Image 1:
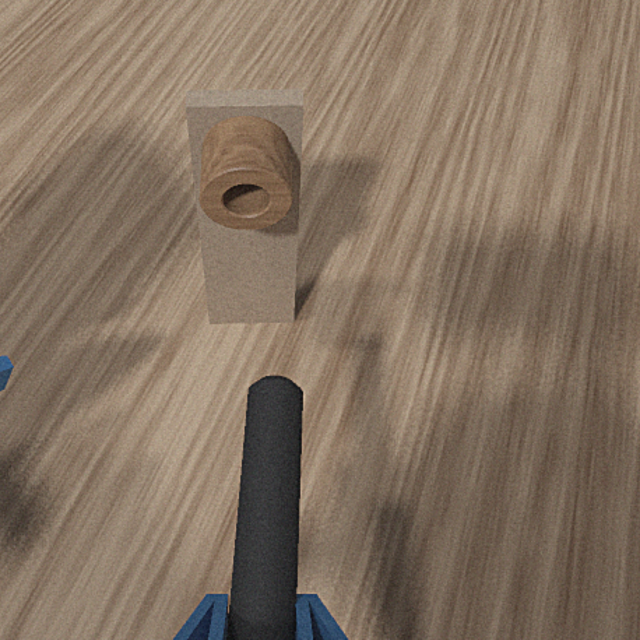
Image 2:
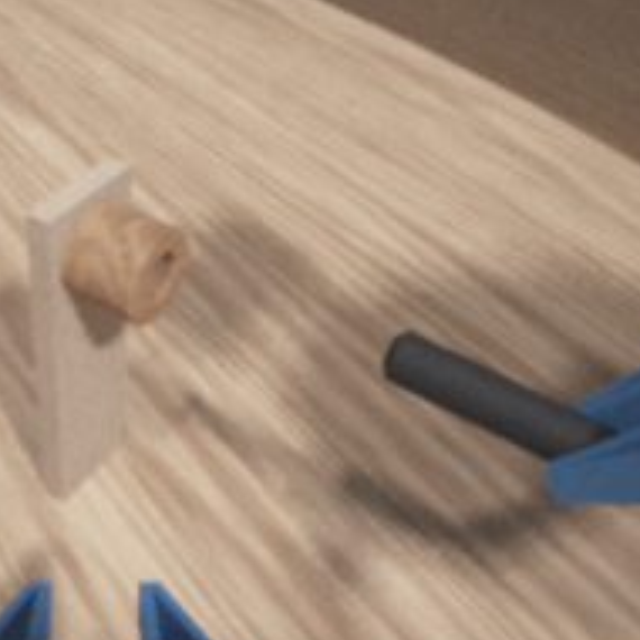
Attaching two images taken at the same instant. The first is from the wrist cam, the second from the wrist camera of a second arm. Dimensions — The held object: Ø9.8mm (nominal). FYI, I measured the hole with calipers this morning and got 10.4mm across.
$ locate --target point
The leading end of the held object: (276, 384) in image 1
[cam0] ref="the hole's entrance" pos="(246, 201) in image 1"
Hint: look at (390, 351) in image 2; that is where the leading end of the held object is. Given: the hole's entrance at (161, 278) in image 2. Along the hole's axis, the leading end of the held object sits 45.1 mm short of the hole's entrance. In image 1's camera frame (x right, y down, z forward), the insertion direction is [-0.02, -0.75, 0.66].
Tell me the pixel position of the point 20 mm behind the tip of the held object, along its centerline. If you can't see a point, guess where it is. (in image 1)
(269, 497)
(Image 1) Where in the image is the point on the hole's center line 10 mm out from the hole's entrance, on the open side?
(246, 236)
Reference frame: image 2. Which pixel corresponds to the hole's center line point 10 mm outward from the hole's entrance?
(205, 298)
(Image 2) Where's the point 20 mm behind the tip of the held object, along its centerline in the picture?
(489, 400)
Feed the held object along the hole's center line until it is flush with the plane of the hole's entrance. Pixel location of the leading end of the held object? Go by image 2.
(176, 259)
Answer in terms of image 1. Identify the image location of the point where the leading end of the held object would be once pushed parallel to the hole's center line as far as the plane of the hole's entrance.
(270, 196)
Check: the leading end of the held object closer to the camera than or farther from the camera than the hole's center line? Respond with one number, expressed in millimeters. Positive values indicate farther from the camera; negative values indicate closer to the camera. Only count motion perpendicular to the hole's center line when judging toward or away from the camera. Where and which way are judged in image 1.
-1.4
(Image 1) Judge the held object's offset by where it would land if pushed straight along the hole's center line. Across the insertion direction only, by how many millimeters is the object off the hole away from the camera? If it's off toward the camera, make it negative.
-1.4 mm
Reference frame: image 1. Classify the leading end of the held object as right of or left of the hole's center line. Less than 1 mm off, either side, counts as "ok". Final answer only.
right
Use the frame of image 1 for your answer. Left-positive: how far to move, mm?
5.2 mm
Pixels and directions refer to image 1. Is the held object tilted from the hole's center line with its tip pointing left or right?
right
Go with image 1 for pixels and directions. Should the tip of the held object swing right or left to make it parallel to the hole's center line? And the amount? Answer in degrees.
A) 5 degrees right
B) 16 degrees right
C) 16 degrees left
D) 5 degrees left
D
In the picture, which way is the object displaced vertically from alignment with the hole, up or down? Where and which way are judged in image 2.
Up
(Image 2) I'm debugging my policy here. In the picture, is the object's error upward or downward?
Upward
